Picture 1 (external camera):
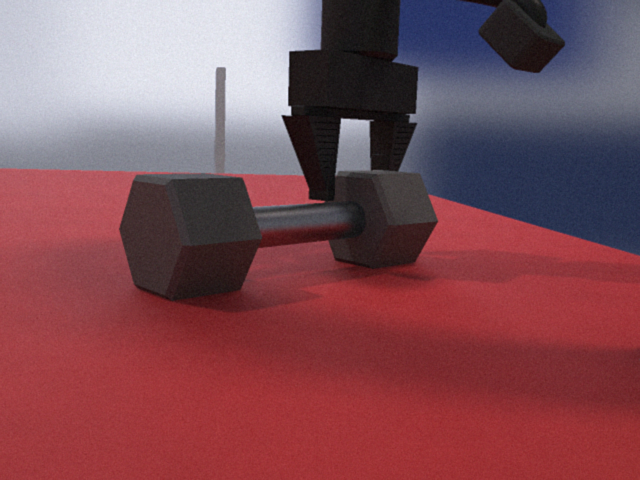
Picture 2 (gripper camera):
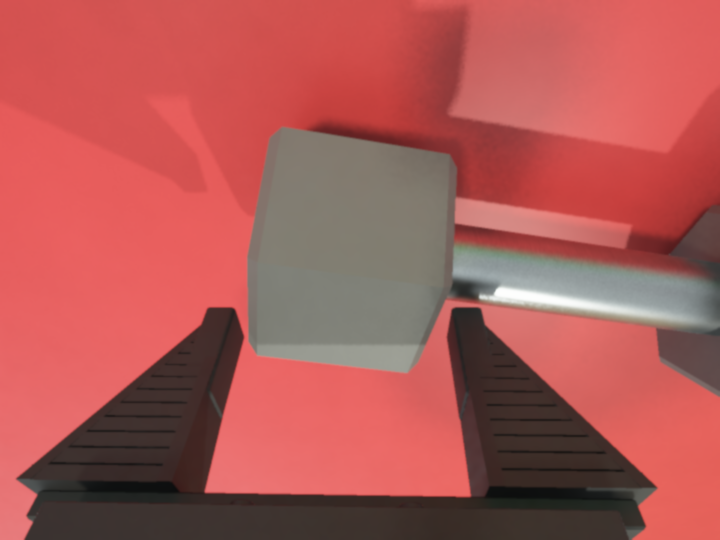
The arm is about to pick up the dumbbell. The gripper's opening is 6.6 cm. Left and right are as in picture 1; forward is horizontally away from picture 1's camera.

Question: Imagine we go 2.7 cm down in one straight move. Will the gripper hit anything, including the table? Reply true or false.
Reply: true
